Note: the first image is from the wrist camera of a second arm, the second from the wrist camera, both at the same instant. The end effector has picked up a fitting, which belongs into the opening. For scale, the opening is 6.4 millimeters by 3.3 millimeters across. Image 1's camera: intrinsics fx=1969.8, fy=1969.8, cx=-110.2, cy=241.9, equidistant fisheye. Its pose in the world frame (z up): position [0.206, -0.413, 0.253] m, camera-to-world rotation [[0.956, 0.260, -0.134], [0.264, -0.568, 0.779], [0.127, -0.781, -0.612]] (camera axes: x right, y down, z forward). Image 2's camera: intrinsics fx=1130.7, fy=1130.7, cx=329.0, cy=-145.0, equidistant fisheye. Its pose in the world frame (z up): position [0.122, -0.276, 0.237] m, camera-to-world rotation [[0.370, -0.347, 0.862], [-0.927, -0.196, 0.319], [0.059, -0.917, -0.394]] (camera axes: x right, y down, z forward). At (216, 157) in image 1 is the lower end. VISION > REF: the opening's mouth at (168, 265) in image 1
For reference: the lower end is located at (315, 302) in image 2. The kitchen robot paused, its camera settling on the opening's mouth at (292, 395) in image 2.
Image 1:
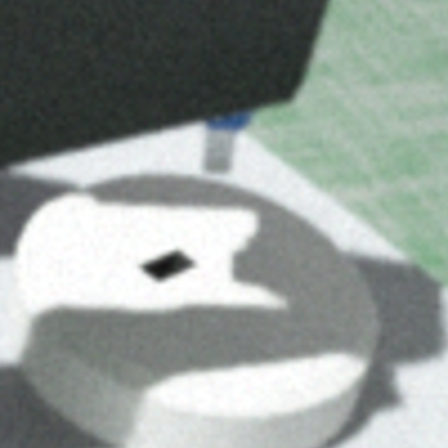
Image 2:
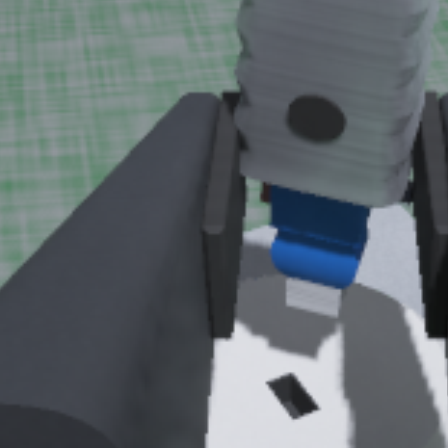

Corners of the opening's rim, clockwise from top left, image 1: (136, 265), (178, 247), (199, 265), (157, 283)
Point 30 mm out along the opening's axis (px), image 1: (231, 29)
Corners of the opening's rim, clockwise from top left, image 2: (267, 382), (291, 373), (318, 408), (294, 418)
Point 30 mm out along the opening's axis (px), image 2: (303, 217)
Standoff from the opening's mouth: 0.016 m
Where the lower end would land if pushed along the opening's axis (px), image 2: (308, 388)
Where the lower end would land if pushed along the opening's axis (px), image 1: (183, 277)
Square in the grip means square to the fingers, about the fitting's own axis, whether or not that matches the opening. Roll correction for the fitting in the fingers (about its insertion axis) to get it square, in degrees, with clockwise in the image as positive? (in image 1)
-15°
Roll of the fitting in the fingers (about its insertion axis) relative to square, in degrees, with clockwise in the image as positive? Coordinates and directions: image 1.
15°
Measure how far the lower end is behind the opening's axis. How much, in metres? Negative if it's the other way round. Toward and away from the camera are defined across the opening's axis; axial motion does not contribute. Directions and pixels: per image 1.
-0.001
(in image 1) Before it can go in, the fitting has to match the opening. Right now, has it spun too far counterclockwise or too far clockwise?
counterclockwise
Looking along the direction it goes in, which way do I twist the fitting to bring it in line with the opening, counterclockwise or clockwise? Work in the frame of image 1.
Twist it 44° clockwise.
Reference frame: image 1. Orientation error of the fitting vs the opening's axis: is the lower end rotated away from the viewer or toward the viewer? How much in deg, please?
Away, 2°
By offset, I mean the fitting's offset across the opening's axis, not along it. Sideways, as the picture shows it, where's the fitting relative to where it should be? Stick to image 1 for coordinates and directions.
Too far right
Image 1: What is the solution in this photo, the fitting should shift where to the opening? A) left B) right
A
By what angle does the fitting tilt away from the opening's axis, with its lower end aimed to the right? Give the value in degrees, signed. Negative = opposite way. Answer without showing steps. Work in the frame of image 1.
+5
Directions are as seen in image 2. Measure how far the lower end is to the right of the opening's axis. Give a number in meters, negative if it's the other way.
+0.002
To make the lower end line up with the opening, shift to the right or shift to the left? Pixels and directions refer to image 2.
Left
